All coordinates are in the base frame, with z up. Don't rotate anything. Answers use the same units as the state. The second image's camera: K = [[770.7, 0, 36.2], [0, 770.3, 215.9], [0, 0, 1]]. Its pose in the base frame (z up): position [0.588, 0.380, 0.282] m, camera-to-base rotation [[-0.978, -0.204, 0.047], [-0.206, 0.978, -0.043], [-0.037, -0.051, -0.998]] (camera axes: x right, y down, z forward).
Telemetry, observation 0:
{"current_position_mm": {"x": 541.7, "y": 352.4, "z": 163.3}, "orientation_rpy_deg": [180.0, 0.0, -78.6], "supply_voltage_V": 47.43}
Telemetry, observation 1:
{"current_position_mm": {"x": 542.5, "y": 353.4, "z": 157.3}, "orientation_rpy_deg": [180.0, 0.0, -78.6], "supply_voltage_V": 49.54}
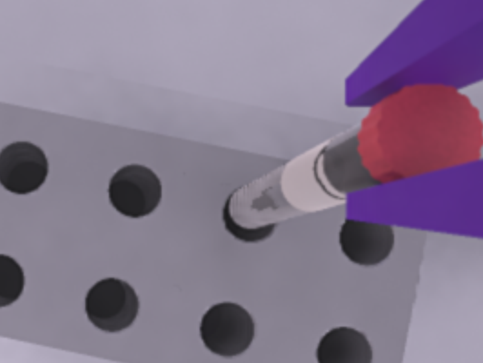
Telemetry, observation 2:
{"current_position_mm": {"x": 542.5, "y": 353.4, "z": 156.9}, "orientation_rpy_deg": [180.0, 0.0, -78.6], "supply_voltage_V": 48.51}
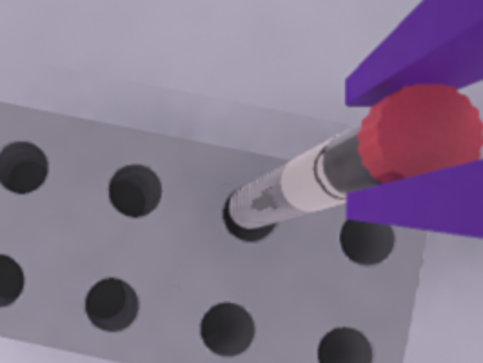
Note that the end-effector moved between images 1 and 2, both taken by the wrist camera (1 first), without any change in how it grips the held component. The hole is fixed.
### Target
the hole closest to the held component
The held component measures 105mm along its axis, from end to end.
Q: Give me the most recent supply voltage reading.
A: 48.51 V

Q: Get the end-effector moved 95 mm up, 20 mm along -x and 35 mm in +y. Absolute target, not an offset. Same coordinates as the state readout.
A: {"x": 522.5, "y": 388.4, "z": 251.9}

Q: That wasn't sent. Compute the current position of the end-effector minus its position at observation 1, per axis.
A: {"x": 0.0, "y": 0.0, "z": -0.4}
